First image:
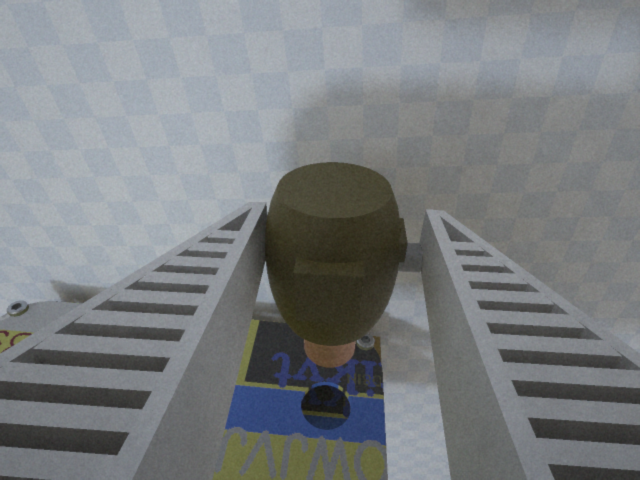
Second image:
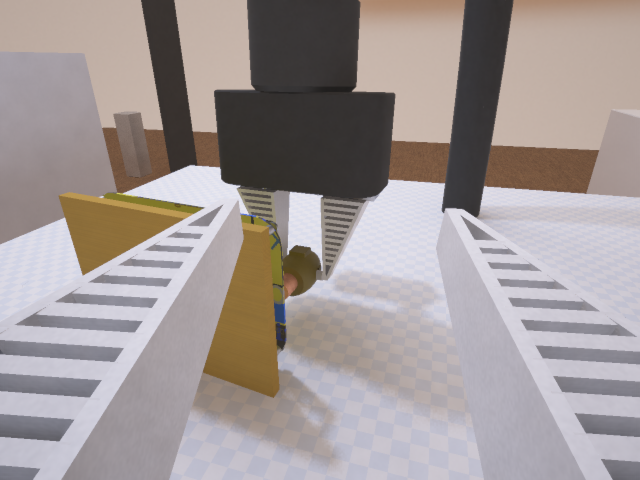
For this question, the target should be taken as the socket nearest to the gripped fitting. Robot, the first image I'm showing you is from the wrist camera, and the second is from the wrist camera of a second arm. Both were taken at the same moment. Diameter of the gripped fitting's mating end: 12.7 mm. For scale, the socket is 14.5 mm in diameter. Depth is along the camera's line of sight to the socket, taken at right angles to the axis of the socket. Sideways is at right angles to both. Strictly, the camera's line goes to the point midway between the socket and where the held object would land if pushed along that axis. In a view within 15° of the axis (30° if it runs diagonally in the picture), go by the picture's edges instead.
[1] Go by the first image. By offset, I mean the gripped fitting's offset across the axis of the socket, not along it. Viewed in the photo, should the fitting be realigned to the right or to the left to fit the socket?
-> Right
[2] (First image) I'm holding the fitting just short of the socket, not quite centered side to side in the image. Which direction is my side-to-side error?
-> Leftward.
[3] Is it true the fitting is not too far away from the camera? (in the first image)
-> No
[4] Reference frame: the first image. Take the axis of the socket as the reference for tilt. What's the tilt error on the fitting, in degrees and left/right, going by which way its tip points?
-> 3° right
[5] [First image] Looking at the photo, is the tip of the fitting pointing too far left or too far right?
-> It's pointing too far right.
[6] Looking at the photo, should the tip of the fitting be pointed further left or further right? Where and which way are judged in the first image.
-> It should be pointed further left.
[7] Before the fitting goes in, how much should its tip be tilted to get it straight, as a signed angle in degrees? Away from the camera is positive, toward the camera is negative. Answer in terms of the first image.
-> +3°
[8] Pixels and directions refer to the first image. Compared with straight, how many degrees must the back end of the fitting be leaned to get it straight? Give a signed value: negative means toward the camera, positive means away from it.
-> -3°
